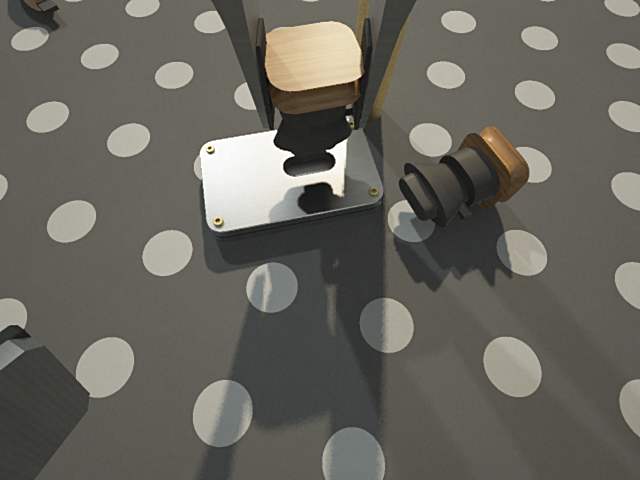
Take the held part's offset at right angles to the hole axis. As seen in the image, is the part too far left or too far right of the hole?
Too far right
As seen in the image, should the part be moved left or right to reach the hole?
Left
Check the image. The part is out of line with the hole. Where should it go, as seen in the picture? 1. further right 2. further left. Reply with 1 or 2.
2
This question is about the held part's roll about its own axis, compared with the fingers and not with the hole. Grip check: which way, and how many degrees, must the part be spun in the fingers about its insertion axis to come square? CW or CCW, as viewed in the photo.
CW 13°
